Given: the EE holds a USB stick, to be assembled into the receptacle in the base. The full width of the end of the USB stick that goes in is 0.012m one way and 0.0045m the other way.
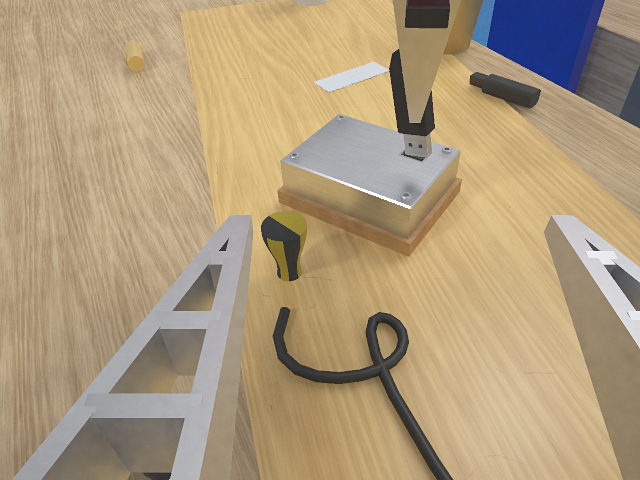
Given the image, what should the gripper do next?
Swing the USB stick's top 11 degrees right and 5 degrees closer to the camera, pivoting on its bottom. Turn it 2 degrees counterclockwise, as seen from its top. Shift the USB stick 0.003 m left and 0.015 m farther from the camera. Then push it straight in.

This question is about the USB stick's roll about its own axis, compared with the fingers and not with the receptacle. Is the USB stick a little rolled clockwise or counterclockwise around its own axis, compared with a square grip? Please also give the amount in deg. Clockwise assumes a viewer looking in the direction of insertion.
27 degrees clockwise

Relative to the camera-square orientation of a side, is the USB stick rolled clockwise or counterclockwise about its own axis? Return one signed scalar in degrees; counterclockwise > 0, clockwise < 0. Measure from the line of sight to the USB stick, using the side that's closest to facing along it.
-32

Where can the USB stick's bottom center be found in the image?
[418, 154]

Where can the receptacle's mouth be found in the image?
[413, 155]

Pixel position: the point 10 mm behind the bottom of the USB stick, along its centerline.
[416, 134]

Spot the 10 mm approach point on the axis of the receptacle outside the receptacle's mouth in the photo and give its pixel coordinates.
[414, 139]

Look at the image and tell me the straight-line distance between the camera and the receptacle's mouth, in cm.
26.7 cm

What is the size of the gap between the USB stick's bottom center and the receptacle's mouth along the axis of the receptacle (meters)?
0.011

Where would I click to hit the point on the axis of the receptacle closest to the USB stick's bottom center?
[415, 137]

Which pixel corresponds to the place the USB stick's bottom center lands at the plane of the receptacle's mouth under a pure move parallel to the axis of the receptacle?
[417, 173]
